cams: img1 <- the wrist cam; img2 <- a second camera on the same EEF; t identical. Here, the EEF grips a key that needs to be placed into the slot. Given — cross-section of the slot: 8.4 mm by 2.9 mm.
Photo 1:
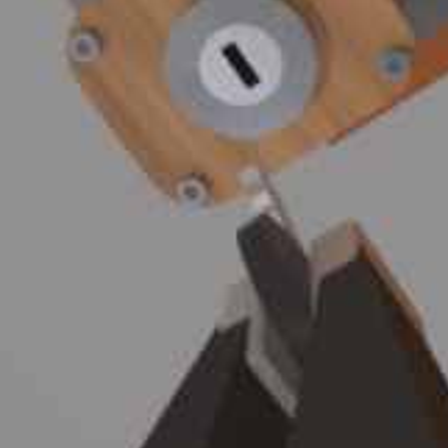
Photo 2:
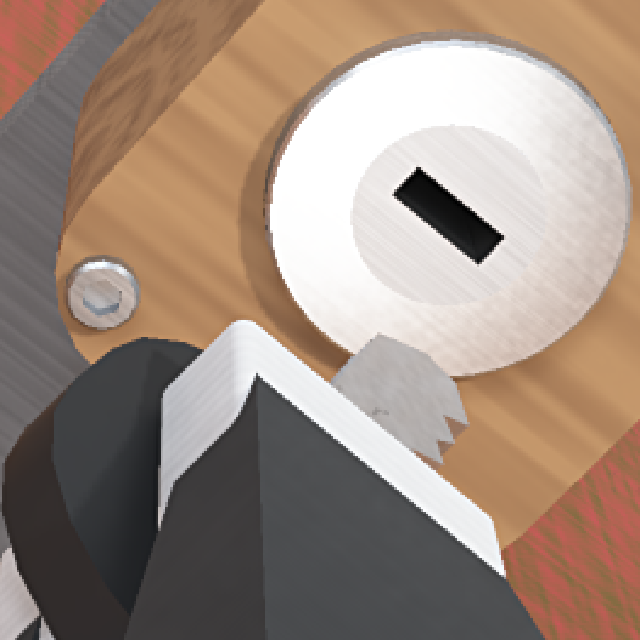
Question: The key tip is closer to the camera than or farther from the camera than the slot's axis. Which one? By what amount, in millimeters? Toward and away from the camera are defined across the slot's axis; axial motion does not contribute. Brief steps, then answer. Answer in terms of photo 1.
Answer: Photo 1: leading end at [252, 171], slot at [240, 65]
Photo 2: leading end at [426, 381], slot at [448, 215]
Let g be the gap along the axis, d the offset away from photo 1's camera, and s the offset to the right in photo 1
s ≈ 4.5 mm
In photo 1 it looks 13.5 mm out along the axis: 0.28 g + 0.96 d - 0.05 s = 13.5
In photo 2 it looks 8.8 mm out along the axis: 0.38 g - 0.91 d - 0.17 s = 8.8
Solving: g = 35.0 mm, d = 4.1 mm
Answer: farther, 4.1 mm
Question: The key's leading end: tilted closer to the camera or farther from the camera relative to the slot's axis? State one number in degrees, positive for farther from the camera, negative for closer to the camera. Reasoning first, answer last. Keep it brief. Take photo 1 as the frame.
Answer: Leading end at [252, 171]
20 mm back along its center line: [291, 262]
If it were straight, that would be at [244, 235]
The difference has a component of 22.4 px farther from the camera
At about 7.64 px/mm, that's 22.4 / 7.64 = 2.9 mm
Its tail end leans asin(2.9 / 20) = 8° that way, so its leading end points closer to the camera
Answer: -8
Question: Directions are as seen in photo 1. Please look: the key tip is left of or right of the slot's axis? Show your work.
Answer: Leading end at [252, 171], slot at [240, 65]
Gap along the axis ≈ 34.9 mm
Pushed straight in, it lands at [263, 94]
Its miss has a component of 26.8 px right
Scale that way ≈ 5.98 px/mm
Offset = 26.8 / 5.98 = 4.5 mm
Answer: right
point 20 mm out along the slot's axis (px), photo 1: [232, 102]
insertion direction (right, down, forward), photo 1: [0.02, -0.32, 0.95]
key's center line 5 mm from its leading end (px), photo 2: [405, 409]
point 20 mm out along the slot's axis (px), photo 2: [480, 333]
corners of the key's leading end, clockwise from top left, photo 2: [396, 379], [426, 352], [455, 383], [426, 410]
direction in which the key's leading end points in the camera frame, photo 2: [0.34, -0.19, 0.92]
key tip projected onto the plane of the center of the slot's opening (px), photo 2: [381, 166]
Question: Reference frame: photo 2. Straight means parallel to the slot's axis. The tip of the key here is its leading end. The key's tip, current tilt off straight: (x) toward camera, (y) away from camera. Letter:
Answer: y
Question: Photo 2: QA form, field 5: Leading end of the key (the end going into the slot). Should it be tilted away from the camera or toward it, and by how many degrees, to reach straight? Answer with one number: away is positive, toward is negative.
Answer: -11°
